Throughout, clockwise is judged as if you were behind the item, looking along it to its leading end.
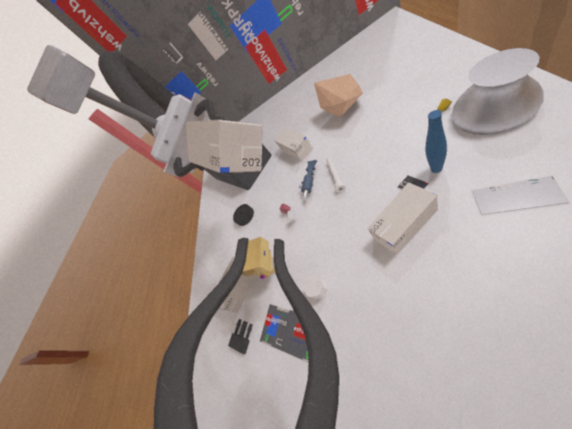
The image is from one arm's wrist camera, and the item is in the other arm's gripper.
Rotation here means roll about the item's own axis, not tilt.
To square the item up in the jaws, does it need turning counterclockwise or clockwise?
Counterclockwise
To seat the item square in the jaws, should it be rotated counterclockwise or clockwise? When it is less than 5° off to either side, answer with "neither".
Counterclockwise
